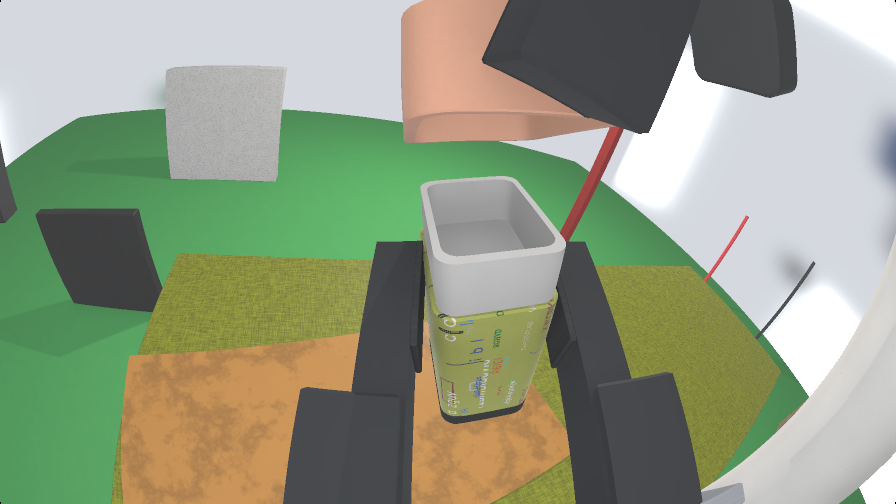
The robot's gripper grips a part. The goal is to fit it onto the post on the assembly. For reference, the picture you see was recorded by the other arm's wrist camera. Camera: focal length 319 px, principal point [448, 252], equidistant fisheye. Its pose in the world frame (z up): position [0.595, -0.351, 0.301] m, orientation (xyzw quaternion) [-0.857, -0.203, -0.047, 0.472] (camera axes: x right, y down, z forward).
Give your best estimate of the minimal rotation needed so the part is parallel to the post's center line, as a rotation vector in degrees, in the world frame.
[19, 8, 6]
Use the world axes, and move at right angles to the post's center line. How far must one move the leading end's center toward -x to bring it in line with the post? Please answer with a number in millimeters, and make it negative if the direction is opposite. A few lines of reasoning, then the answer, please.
Move to the right ≈ -1.4 mm, along [0.94, 0.18, 0.29]
Move away from the viewer ≈ 8.7 mm, along [-0.21, 0.98, 0.06]
x: -1.4 × 0.94 + 8.7 × -0.21 = -3.1 mm
=> +3.1
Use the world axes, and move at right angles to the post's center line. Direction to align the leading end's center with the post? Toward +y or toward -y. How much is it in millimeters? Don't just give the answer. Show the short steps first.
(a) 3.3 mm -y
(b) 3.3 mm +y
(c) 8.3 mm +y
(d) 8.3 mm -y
Move to the right ≈ -1.4 mm, along [0.94, 0.18, 0.29]
Move away from the viewer ≈ 8.7 mm, along [-0.21, 0.98, 0.06]
y: -1.4 × 0.18 + 8.7 × 0.98 = 8.3 mm
=> c
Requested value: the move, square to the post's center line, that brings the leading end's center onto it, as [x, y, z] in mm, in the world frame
[-3.1, 8.2, 0.1]
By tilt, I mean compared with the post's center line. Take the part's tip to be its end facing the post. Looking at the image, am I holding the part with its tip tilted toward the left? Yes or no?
No
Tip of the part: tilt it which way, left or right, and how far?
4° to the left
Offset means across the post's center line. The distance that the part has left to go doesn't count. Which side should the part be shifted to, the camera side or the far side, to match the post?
The far side, 8.7 mm.
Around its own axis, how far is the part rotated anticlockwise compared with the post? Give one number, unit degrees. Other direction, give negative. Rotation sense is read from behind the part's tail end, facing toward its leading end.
0
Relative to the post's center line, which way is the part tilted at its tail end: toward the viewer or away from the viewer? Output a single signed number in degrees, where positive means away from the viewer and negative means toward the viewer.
+21
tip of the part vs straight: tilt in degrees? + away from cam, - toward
-21°
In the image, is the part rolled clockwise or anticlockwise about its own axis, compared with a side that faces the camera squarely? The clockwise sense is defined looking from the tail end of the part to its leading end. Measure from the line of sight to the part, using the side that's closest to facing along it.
Anticlockwise
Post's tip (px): [484, 209]
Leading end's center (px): [492, 131]
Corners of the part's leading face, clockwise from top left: [405, 113], [640, 123], [529, 141], [403, 144]
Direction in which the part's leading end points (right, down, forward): [0.05, 0.96, 0.26]
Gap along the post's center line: 24.1 mm
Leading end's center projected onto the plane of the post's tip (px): [488, 226]
